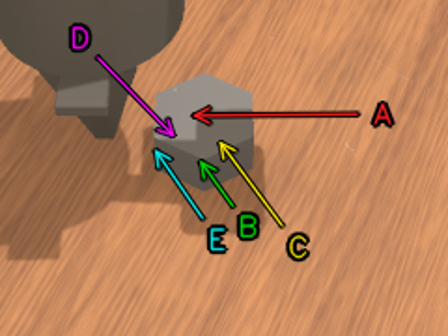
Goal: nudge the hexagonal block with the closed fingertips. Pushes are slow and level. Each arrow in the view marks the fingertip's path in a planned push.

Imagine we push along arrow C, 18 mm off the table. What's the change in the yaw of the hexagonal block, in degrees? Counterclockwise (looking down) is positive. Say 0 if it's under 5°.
0
